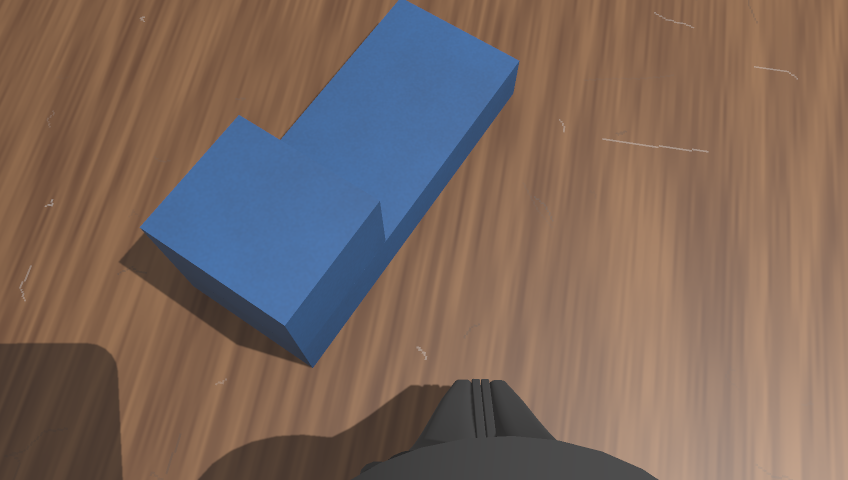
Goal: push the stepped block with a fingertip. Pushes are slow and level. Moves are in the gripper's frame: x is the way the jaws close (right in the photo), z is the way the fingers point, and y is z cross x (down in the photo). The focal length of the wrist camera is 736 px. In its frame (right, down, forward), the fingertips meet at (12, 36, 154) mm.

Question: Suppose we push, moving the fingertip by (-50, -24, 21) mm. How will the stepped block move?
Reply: It slides, and turns clockwise by about 25° (seen from above).

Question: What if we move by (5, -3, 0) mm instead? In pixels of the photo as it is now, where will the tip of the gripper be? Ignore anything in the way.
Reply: (501, 402)
